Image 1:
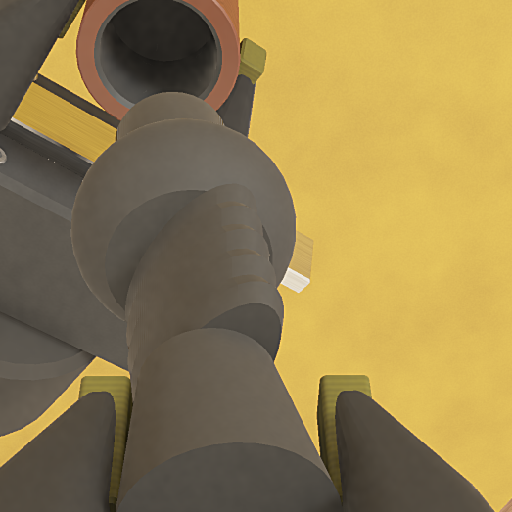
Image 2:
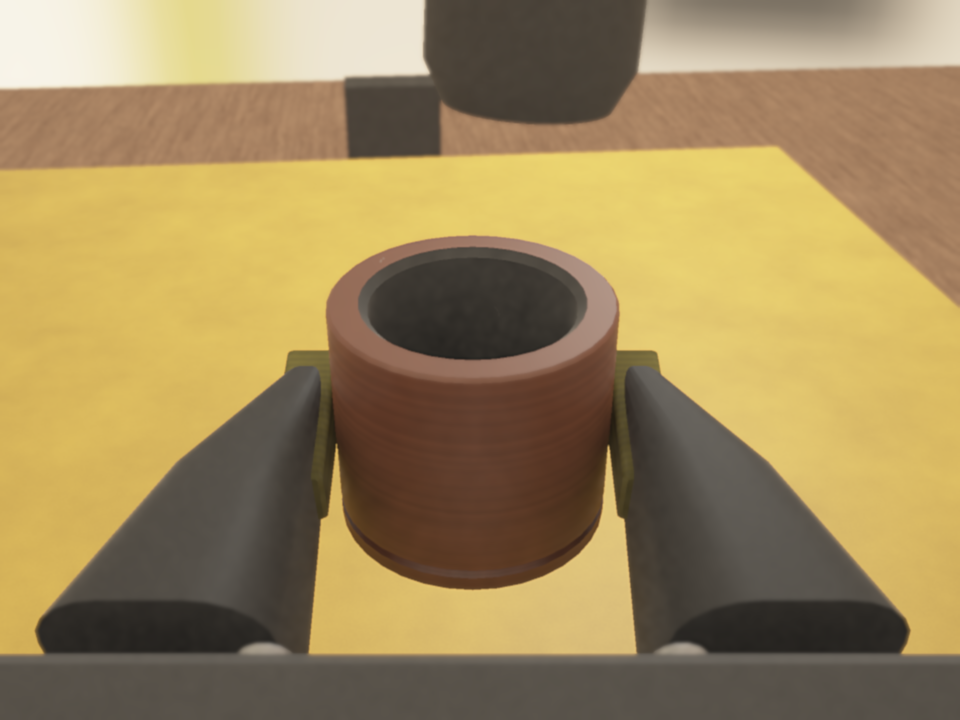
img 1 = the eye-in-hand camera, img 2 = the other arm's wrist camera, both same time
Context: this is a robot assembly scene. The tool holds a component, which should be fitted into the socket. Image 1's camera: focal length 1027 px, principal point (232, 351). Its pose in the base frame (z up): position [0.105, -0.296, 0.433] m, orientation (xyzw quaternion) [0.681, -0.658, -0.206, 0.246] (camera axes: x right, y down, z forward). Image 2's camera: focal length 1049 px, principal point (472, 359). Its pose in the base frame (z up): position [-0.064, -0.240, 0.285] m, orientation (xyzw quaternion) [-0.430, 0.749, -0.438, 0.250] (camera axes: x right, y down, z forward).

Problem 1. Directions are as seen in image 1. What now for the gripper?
Swing the component's rear end 5° left and 4° farther from the camera, pivoting on its leading end. Move the component 3.7 mm left and 4.5 mm closer to the camera. Then push it straight in.
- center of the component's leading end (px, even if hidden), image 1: (170, 136)
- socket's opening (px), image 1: (158, 58)
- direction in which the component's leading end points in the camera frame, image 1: [-0.11, -0.59, 0.80]
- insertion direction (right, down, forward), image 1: [-0.01, -0.64, 0.76]
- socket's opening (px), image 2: (472, 298)
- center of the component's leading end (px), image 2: (527, 103)
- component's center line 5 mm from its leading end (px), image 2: (531, 51)
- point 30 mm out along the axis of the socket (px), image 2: (472, 27)
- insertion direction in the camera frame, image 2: [0.00, 0.84, 0.54]
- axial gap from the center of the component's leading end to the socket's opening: 23.3 mm
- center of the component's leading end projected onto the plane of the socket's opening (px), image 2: (521, 309)
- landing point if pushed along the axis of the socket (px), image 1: (174, 81)
